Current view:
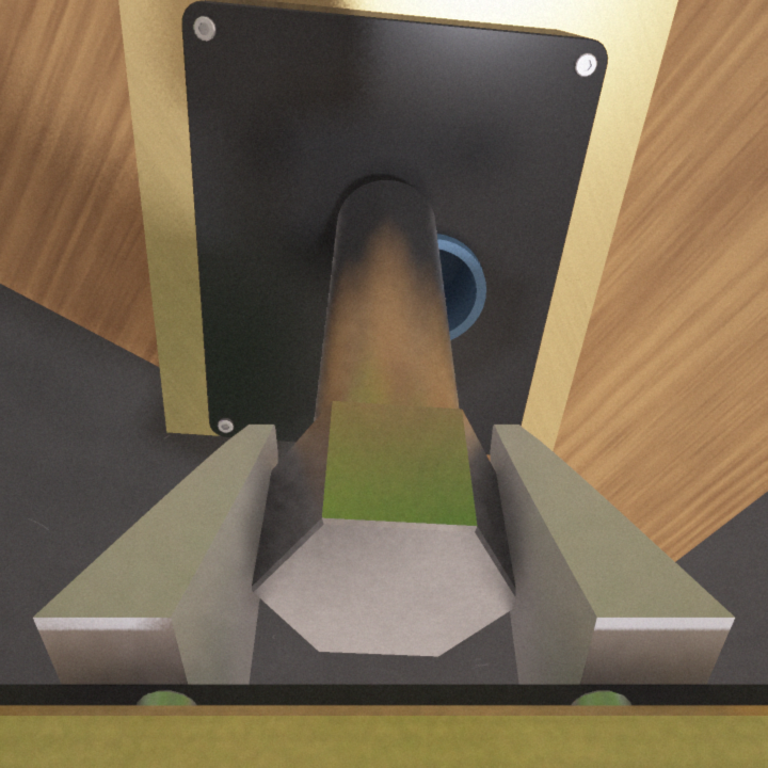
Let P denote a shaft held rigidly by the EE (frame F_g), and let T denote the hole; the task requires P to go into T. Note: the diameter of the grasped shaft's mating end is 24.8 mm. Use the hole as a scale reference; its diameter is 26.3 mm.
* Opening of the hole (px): (428, 294)
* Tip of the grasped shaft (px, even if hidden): (386, 223)
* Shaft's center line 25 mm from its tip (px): (386, 276)
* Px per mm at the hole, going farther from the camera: 3.4
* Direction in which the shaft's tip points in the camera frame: [0.00, -0.66, 0.75]
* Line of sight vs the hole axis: 24°
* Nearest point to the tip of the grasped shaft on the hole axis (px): (429, 299)
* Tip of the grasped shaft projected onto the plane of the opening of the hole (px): (386, 219)
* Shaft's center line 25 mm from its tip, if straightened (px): (386, 259)
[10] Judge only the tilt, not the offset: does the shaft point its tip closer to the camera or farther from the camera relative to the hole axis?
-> Closer
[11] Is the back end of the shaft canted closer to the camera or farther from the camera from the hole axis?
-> Farther
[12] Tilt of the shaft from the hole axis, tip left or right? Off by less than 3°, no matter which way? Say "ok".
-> ok
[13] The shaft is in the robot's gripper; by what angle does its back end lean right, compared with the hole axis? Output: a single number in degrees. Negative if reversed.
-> -1
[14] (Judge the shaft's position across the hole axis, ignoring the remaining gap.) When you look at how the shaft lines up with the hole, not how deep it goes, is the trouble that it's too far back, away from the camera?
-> No
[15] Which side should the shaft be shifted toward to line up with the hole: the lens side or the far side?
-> the far side
